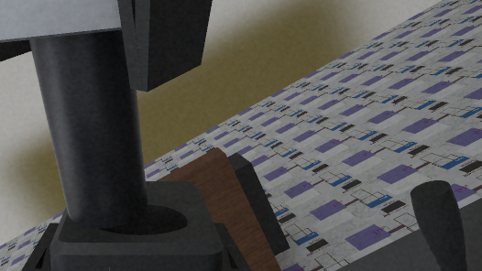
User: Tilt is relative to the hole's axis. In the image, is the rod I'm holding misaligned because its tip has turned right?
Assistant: Yes
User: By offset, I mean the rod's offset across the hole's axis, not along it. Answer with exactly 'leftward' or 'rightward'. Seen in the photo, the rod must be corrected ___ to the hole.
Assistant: rightward
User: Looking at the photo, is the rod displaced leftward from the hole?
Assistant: Yes
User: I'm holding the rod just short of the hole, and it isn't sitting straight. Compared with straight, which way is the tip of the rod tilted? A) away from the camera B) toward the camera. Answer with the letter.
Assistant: A
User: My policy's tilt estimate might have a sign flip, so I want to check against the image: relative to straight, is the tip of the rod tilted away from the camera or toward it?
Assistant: The tip is tilted away from the camera.
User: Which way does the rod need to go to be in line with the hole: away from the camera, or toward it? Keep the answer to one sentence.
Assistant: It needs to go away from the camera.
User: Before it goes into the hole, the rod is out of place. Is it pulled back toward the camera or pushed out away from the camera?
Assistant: Pulled back
